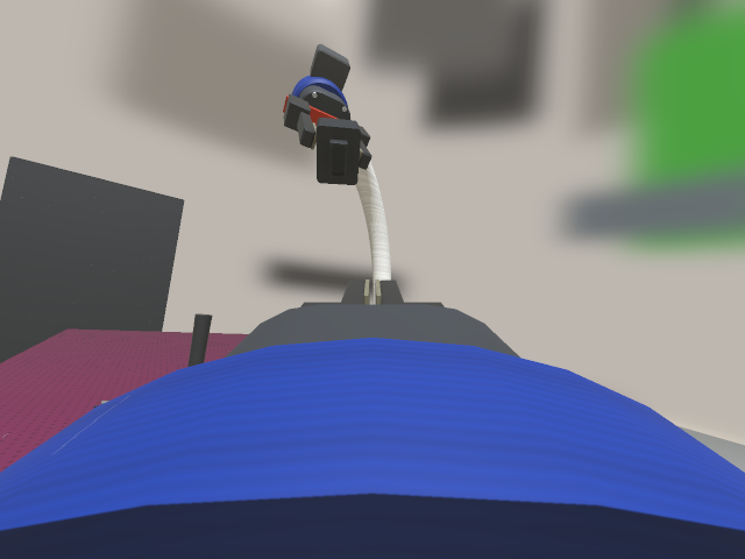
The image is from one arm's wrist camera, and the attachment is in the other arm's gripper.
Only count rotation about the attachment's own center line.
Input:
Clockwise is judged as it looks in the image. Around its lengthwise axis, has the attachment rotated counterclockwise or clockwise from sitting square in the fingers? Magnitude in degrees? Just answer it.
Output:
counterclockwise, 19 deg
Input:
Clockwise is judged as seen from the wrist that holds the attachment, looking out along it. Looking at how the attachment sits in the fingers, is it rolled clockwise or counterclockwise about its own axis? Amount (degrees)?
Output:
clockwise, 19 deg
